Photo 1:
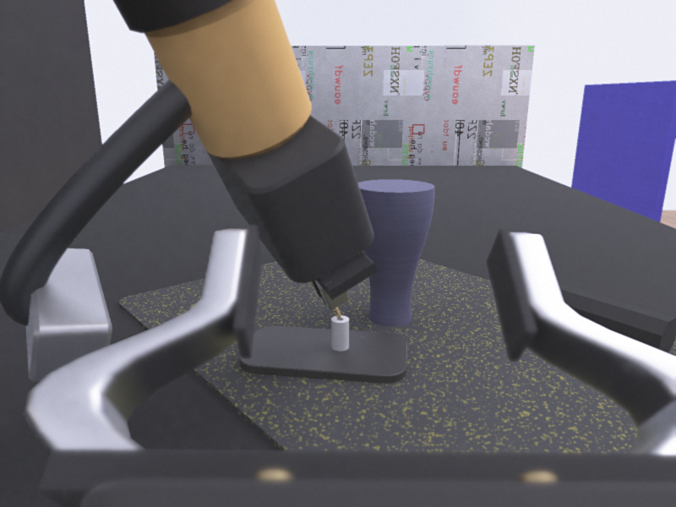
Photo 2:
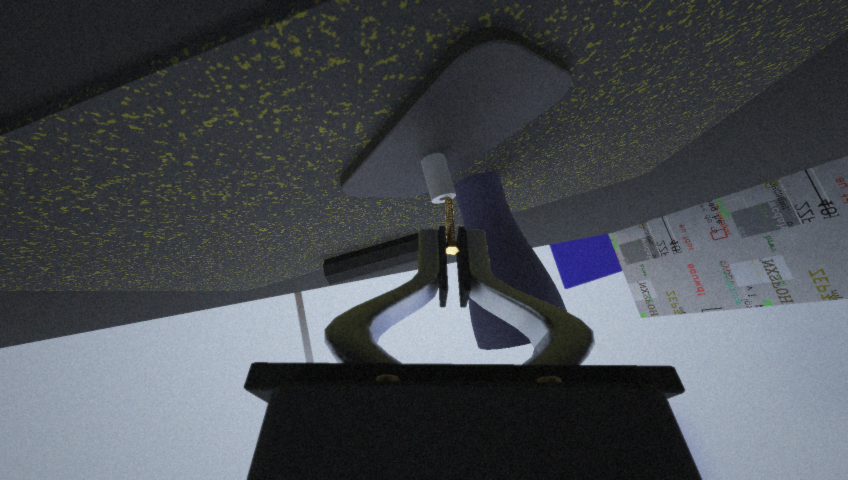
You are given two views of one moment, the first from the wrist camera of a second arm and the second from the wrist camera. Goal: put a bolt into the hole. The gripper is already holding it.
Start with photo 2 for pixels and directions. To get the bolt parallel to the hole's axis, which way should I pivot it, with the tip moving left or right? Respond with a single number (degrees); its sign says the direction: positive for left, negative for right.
9
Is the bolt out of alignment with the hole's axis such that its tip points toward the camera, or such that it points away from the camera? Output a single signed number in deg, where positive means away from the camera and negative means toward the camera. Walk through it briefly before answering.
If it were straight, the bolt would be seen about 73° from end-on
It's seen about 44° from end-on
Its back end leans 73 - 44 = 29° toward the camera, so its tip points away from the camera
=> 29
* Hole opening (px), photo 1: (340, 319)
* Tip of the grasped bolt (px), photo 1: (339, 316)
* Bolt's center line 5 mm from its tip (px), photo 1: (336, 310)
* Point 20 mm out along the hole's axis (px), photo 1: (340, 284)
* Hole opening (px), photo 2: (443, 198)
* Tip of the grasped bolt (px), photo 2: (448, 199)
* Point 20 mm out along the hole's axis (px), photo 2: (458, 248)
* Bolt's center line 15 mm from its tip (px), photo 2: (450, 229)
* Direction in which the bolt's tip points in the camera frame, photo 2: [0.00, -0.78, 0.62]
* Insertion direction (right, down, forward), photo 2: [-0.25, -0.95, 0.20]
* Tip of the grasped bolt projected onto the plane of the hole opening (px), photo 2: (447, 197)
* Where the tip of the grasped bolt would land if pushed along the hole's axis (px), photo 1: (339, 317)
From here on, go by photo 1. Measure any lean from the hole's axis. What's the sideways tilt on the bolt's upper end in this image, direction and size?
Left, 16°
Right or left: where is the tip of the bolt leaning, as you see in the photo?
right
